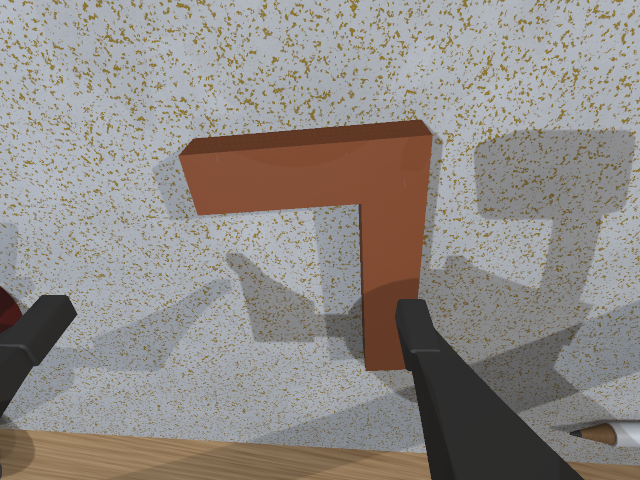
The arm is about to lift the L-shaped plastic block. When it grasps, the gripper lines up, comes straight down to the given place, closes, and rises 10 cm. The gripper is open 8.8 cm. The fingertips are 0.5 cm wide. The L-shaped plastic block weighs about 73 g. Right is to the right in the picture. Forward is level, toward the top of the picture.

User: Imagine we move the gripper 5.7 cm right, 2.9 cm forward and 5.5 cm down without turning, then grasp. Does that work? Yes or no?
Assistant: No

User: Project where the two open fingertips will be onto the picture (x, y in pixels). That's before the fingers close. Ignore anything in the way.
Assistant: (292, 135) and (543, 137)

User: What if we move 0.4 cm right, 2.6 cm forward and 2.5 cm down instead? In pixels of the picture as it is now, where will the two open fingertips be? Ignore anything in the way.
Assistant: (103, 178) and (407, 181)

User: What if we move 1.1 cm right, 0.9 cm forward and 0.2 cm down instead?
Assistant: (106, 275) and (440, 278)
